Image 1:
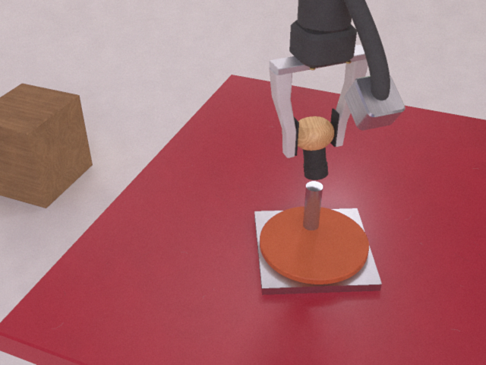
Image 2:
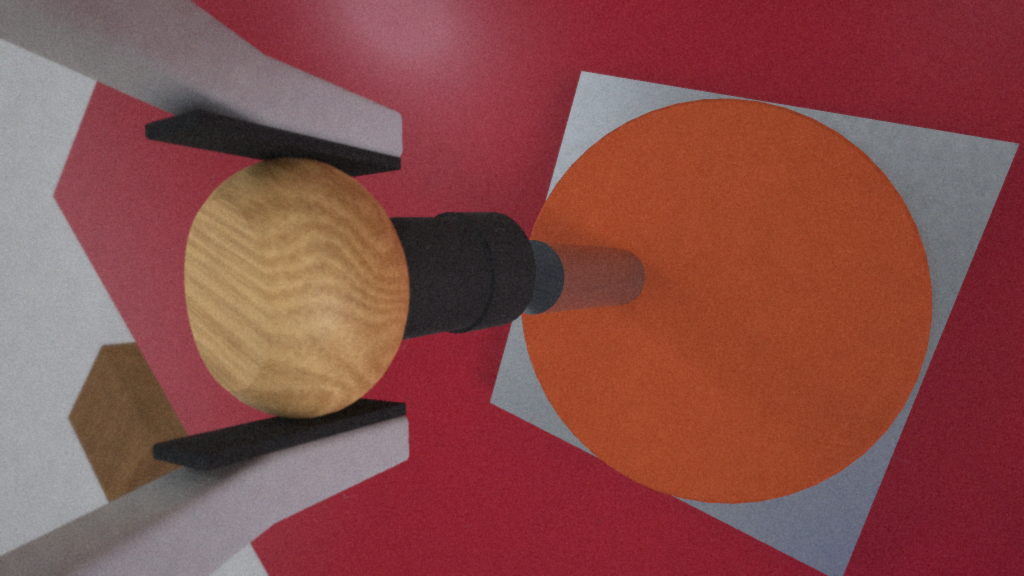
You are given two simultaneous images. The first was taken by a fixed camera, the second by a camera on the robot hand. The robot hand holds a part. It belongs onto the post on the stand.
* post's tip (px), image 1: (314, 186)
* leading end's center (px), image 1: (316, 174)
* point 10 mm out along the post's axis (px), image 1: (315, 178)
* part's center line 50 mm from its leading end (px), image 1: (312, 127)
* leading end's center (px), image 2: (493, 269)
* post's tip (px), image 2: (531, 277)
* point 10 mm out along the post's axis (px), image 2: (507, 277)
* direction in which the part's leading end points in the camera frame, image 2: [0.67, -0.09, 0.74]
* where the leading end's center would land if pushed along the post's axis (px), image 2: (524, 269)
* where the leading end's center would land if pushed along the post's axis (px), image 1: (315, 185)
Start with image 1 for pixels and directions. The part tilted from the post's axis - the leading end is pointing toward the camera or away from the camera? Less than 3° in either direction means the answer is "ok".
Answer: toward
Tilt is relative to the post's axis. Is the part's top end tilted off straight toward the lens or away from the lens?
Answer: Away from the lens, 6.9 degrees.
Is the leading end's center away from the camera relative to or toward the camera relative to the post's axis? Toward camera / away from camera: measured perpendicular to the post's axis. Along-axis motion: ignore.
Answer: away
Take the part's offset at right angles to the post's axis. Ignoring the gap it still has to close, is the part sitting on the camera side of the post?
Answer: No
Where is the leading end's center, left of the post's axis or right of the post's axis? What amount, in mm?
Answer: right, 0.7 mm
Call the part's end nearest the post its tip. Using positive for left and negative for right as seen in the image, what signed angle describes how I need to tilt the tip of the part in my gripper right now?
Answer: 8.9°
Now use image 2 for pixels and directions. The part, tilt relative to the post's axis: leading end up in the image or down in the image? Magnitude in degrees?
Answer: up, 4.5°
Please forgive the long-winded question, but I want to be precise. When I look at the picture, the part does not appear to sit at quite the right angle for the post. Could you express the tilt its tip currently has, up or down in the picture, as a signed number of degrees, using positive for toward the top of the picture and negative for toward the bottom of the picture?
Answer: +4.5°
